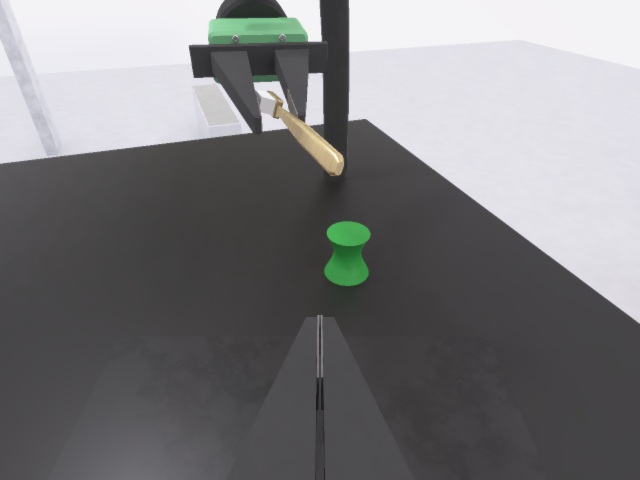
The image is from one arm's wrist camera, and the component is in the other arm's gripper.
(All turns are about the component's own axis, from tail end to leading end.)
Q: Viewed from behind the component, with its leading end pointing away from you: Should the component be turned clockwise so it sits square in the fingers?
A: Yes

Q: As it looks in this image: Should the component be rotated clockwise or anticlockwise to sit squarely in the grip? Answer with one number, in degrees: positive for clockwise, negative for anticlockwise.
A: -19

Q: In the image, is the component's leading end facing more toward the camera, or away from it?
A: Toward

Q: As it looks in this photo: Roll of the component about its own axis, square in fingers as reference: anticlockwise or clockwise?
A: Clockwise

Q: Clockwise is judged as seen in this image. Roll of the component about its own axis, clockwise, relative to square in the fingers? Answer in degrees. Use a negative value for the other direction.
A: 19
